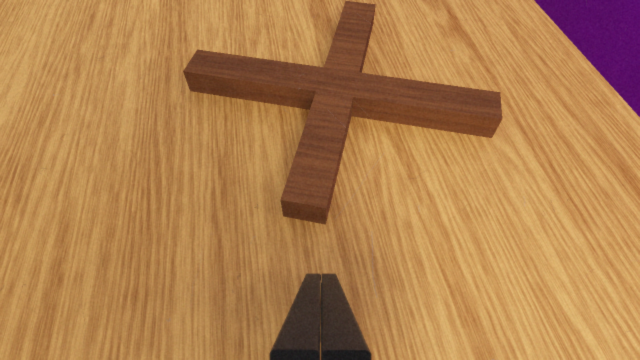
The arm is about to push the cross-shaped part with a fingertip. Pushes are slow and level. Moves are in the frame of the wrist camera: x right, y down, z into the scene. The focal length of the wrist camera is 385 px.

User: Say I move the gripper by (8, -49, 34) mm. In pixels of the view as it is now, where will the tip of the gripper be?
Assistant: (337, 159)

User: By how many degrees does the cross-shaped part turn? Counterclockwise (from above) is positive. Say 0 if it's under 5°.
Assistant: 0

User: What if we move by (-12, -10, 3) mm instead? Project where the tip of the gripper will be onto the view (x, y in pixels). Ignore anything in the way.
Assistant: (290, 252)

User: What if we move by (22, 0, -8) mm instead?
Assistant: (379, 285)
